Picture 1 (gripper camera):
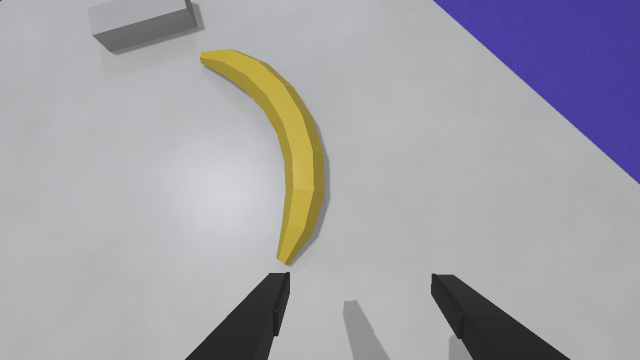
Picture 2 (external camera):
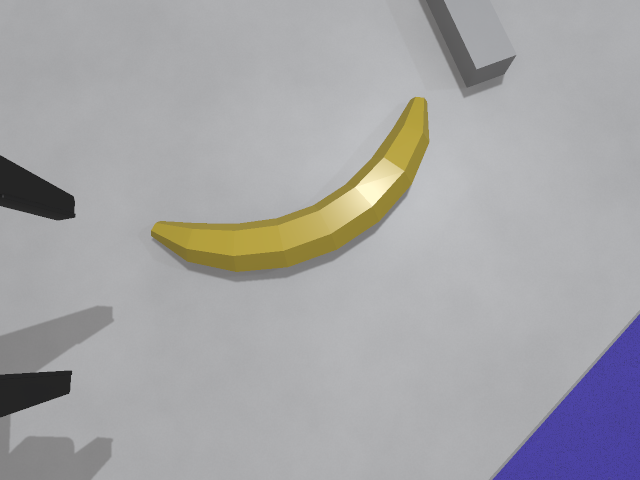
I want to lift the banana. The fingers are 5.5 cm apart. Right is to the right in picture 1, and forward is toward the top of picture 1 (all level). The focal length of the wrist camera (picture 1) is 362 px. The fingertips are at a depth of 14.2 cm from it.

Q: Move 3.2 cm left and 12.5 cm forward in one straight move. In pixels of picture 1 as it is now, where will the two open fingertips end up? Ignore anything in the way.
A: [228, 8] and [344, 5]

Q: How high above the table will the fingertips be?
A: 9.1 cm

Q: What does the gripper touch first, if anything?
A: Nothing

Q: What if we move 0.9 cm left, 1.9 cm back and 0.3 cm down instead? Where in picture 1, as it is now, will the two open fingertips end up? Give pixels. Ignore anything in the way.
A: [266, 333] and [407, 335]

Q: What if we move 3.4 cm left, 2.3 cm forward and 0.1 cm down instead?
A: [210, 225] and [343, 225]
